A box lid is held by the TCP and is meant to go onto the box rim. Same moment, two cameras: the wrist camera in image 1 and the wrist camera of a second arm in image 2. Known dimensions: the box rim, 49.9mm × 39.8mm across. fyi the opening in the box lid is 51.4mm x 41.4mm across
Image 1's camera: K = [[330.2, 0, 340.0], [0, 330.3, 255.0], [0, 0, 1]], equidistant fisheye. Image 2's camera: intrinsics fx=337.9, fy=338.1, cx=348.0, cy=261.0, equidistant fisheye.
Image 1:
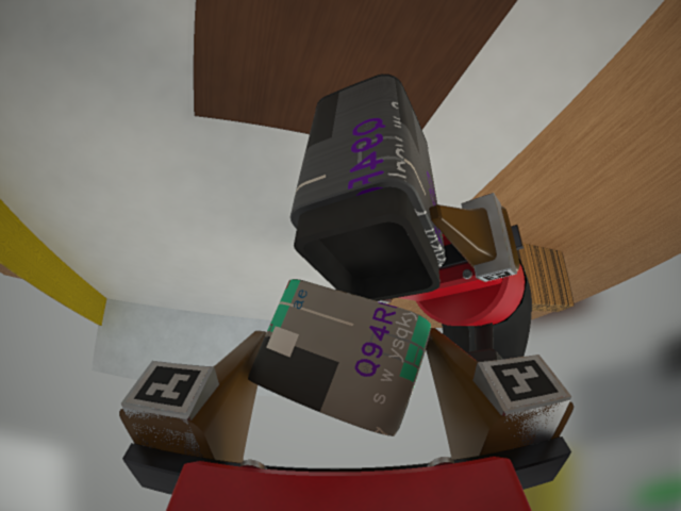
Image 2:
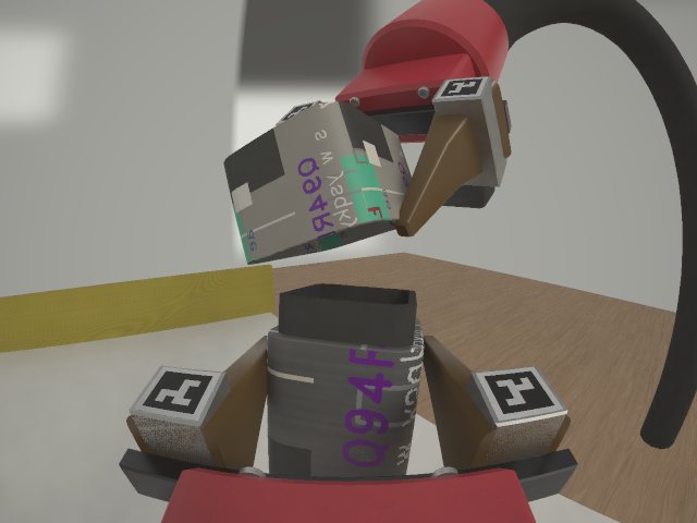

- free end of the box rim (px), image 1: (372, 268)
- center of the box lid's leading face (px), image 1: (365, 320)
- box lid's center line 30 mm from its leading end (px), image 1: (335, 402)
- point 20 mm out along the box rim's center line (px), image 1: (371, 320)
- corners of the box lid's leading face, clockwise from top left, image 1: (280, 273), (433, 316), (425, 352), (326, 322)
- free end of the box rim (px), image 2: (357, 292)
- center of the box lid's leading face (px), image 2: (344, 239)
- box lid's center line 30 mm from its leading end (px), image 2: (319, 154)
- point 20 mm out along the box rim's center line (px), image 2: (361, 233)
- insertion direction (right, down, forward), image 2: [-0.06, 1.00, 0.02]
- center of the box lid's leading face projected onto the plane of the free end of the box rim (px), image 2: (340, 293)
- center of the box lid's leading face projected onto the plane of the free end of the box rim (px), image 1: (367, 277)
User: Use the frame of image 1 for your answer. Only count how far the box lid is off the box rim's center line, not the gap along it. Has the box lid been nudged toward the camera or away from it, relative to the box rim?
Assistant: Away from it
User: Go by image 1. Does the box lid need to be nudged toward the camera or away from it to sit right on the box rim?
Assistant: Toward it
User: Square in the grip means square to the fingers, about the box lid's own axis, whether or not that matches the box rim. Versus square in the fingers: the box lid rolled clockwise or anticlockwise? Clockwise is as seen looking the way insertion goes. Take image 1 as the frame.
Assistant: anticlockwise
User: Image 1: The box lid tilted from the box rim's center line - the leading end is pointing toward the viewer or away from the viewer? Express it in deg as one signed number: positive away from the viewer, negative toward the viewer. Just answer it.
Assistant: -10
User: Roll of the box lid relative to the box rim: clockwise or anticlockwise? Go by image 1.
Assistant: clockwise
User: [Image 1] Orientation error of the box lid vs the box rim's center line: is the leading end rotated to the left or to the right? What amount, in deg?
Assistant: right, 17 degrees
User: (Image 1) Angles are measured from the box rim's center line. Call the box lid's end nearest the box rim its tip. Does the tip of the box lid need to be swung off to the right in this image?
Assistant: No.
